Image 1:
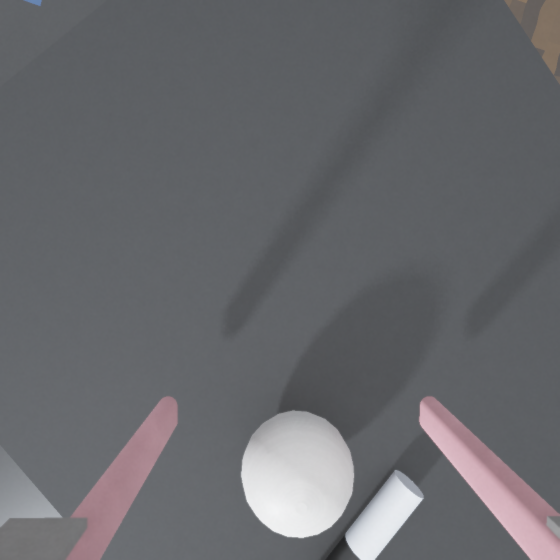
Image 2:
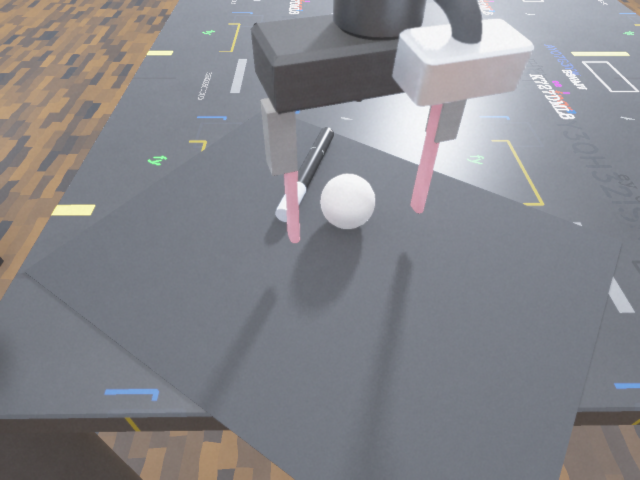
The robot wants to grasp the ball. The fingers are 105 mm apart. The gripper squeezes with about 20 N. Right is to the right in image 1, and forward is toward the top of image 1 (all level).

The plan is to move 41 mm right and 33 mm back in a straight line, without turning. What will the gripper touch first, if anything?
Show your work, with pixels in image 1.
Path of the gripper's tip: (298, 411) to (390, 482)
Height above the table: 21 mm to 21 mm
After 36 mm, a finger hits the ball at (241, 474).
Answer: The ball
